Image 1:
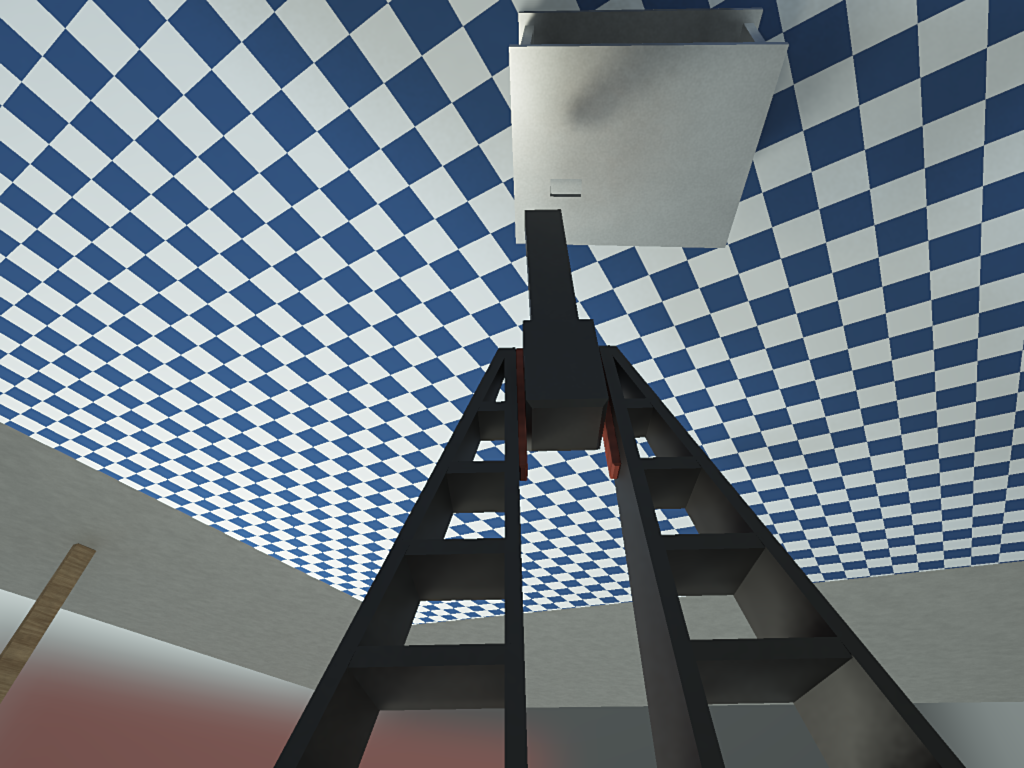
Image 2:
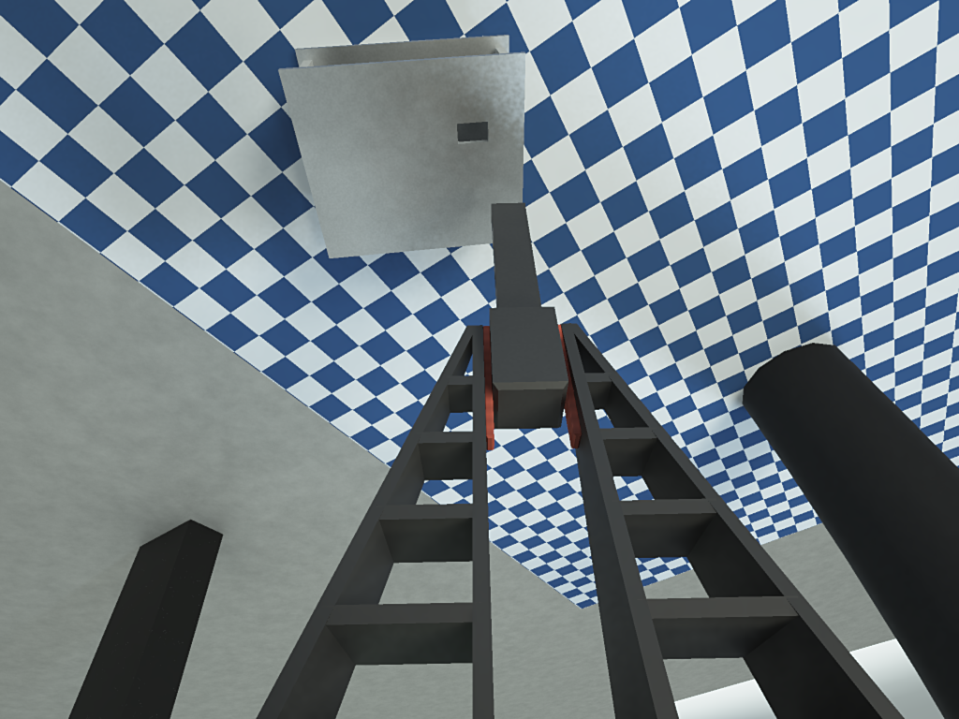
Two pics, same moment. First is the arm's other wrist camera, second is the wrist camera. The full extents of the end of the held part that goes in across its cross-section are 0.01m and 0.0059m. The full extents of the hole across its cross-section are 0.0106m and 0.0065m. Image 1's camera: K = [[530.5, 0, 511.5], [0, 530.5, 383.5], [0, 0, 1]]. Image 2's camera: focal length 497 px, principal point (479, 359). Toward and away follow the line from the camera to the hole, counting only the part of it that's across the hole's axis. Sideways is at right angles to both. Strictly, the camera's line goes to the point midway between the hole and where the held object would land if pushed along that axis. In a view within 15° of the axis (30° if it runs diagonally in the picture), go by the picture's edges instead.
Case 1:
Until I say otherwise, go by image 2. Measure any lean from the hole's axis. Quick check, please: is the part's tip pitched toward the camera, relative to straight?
Yes

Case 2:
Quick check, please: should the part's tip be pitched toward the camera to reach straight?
No

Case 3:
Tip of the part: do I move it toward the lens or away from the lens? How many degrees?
Away from the lens, 2°

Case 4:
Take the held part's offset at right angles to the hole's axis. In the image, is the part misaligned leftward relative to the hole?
No

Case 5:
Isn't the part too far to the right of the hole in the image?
Yes

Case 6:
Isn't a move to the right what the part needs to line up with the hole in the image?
No

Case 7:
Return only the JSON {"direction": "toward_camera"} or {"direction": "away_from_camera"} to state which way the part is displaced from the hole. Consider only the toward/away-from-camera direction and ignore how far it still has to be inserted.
{"direction": "away_from_camera"}

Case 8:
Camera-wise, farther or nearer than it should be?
Farther

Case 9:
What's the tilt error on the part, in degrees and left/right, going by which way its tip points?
7° right
